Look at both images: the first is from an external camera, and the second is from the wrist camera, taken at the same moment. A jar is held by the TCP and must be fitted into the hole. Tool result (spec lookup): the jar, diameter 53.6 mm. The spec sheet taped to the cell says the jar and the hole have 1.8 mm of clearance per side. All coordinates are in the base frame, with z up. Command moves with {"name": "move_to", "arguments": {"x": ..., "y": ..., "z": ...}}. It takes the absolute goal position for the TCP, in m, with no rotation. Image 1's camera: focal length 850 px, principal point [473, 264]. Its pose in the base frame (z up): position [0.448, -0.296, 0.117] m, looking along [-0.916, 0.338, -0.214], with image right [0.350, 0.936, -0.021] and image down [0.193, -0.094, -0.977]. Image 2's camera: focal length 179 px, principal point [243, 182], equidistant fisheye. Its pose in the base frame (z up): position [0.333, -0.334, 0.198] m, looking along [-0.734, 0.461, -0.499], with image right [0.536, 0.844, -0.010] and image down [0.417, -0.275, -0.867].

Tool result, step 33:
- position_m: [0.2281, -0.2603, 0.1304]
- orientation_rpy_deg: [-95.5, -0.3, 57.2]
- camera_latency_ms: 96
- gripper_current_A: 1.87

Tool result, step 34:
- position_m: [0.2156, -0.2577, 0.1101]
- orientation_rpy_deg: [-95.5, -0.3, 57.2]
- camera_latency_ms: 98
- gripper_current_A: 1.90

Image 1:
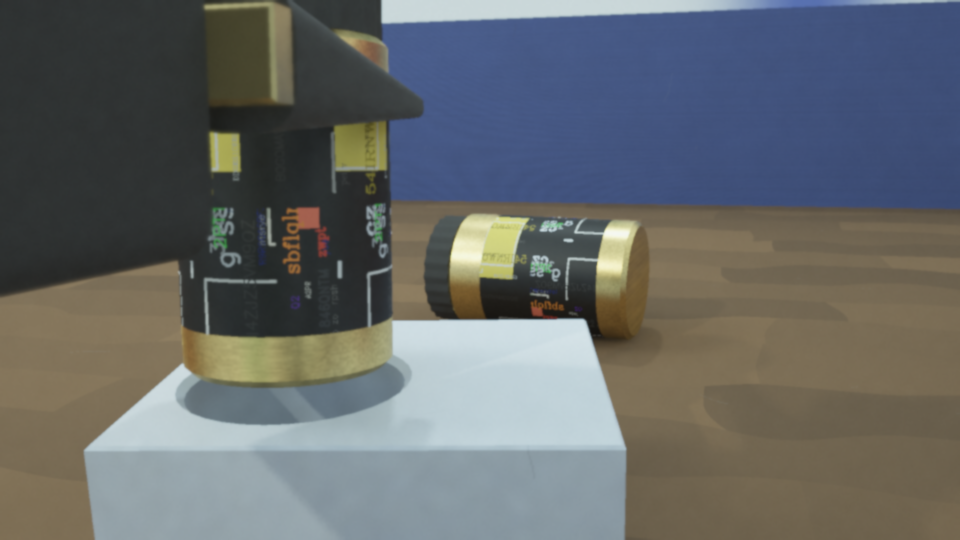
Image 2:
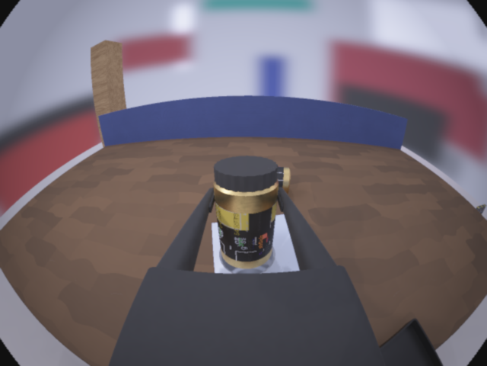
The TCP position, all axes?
[0.2156, -0.2577, 0.1101]
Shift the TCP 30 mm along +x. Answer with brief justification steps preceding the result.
Now at [0.2156, -0.2577, 0.1101]
Move by [0.0300, 0.0000, 0.0000]
x: 0.2156 + 0.0300 = 0.2456
y: -0.2577 + 0.0000 = -0.2577
z: 0.1101 + 0.0000 = 0.1101
So: {"name": "move_to", "arguments": {"x": 0.2456, "y": -0.2577, "z": 0.1101}}
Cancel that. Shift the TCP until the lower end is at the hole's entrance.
{"name": "move_to", "arguments": {"x": 0.2154, "y": -0.2565, "z": 0.1054}}
